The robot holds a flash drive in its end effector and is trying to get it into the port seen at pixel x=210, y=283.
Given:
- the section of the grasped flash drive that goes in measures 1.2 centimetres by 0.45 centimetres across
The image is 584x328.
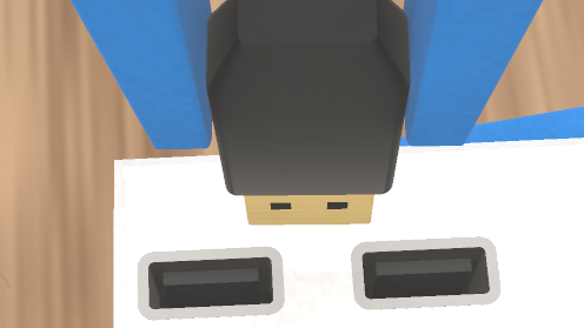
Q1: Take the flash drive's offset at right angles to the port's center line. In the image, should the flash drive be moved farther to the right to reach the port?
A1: No
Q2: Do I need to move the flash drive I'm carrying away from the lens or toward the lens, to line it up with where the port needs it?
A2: I need to move it toward the lens.
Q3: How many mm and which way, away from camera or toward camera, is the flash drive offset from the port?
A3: 6.2 mm away from the camera.
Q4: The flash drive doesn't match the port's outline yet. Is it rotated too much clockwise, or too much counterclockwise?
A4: It's rotated too much clockwise.
